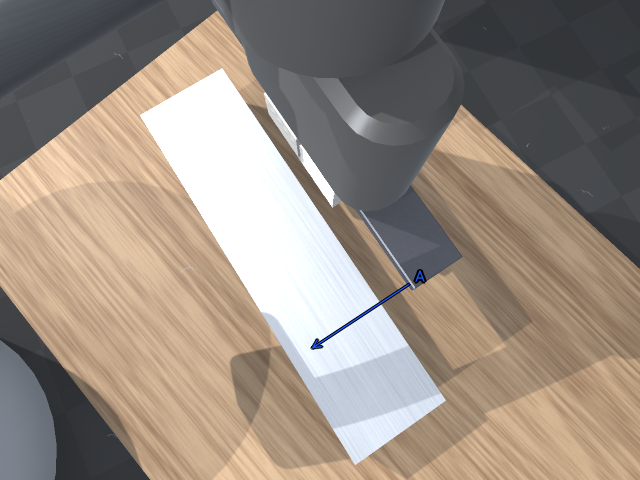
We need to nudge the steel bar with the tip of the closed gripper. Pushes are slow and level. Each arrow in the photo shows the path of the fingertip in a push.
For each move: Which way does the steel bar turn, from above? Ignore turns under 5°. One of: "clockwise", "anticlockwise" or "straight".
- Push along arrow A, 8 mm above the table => clockwise
